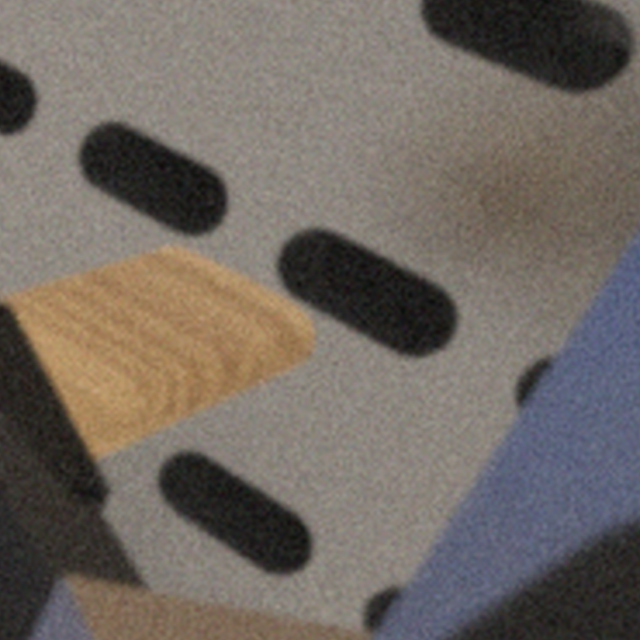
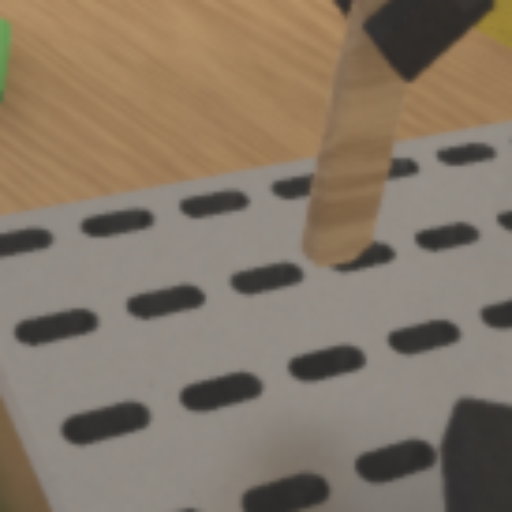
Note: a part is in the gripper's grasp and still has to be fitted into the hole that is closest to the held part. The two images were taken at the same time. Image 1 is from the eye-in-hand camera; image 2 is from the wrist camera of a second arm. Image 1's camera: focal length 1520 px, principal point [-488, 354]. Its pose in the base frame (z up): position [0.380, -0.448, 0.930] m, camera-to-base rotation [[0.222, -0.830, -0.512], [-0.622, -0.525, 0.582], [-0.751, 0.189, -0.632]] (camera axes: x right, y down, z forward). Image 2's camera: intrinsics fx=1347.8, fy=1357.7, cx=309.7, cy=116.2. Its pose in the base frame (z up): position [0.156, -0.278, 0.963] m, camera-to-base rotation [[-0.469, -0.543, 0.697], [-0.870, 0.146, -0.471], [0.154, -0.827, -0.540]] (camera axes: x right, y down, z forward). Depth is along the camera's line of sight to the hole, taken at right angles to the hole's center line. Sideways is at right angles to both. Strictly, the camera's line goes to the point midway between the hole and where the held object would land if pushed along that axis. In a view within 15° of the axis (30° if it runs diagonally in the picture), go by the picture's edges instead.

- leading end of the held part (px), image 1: [246, 299]
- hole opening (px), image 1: [364, 291]
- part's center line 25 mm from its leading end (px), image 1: [106, 352]
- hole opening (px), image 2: [327, 363]
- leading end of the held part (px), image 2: [333, 258]
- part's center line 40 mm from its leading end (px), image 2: [368, 92]
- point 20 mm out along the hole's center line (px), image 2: [343, 291]
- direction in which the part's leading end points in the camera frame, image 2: [-0.15, 0.83, 0.54]
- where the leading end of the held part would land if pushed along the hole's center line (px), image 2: [313, 355]
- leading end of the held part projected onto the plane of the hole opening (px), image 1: [363, 255]
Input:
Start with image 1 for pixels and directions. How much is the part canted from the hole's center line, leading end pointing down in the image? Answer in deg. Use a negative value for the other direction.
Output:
0.0
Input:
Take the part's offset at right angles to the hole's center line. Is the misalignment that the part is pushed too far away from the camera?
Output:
No
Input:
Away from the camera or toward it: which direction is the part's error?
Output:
Toward the camera.
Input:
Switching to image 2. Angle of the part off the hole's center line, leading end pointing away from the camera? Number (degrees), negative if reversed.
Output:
0.0
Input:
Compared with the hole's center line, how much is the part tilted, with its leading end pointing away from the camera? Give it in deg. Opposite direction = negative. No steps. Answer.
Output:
0.0
